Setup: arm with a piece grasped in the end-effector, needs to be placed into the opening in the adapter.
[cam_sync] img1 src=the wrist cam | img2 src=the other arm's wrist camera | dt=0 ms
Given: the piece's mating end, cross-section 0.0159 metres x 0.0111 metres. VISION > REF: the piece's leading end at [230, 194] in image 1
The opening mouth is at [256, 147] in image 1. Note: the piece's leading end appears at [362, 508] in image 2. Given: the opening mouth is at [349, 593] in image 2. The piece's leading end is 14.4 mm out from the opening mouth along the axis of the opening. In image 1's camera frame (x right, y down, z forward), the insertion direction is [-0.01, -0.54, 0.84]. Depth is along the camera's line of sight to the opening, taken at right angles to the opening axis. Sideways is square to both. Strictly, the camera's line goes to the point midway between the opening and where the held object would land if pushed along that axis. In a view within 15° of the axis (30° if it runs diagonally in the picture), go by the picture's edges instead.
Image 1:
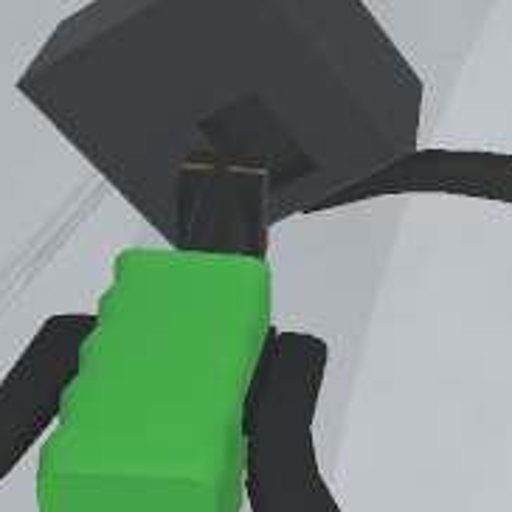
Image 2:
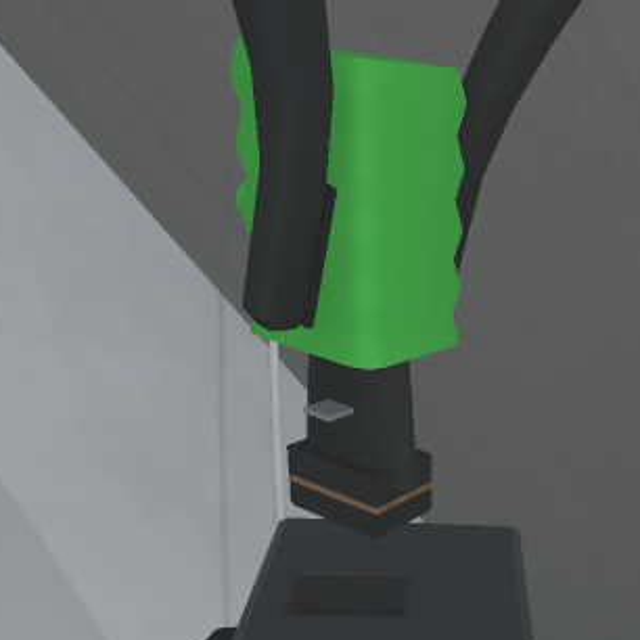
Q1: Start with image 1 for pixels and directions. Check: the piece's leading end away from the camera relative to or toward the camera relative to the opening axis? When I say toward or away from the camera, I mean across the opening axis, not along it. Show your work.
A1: Image 1: tip at [230, 194], opening at [256, 147]
Image 2: tip at [362, 508], opening at [349, 593]
Let g be the gap along the axis, d the offset away from image 1's camera, and s the offset to the right in image 1
s ≈ -1.4 mm
In image 1 it looks 7.6 mm out along the axis: 0.58 g + 0.81 d + 0.01 s = 7.6
In image 2 it looks 12.1 mm out along the axis: 0.84 g + 0.46 d - 0.28 s = 12.1
Solving: g = 14.5 mm, d = -1.0 mm
Final answer: toward
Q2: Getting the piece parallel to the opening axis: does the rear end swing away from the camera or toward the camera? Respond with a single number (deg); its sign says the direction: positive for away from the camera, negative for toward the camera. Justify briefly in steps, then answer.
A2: If it were straight, the piece would be seen about 38° from end-on
It's seen about 38° from end-on
Its rear end leans 38 - 38 = 0°
Final answer: 0
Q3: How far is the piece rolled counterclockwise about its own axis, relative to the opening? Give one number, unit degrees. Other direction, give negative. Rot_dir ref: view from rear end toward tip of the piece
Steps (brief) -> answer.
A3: Across its tip, its midline runs from [193, 191] to [267, 197]
Matched to the opening, that would run from [201, 210] to [259, 178]
So it's rolled about 38° clockwise
Final answer: -38
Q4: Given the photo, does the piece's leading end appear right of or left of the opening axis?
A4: left
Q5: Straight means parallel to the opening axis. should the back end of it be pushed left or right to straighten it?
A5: left
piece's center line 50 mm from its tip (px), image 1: [150, 470]
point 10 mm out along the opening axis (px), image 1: [244, 185]
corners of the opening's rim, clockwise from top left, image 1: [194, 126], [253, 93], [317, 168], [259, 199]
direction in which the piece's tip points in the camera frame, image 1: [-0.04, -0.55, 0.83]
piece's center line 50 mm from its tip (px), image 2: [353, 135]
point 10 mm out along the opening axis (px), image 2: [349, 535]
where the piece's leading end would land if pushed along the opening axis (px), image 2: [361, 593]
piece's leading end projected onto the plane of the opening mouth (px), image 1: [249, 140]
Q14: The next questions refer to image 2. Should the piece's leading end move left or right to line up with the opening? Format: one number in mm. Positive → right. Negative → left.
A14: -1.7
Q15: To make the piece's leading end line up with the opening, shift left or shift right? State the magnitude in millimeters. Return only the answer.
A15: left, 1.7 mm
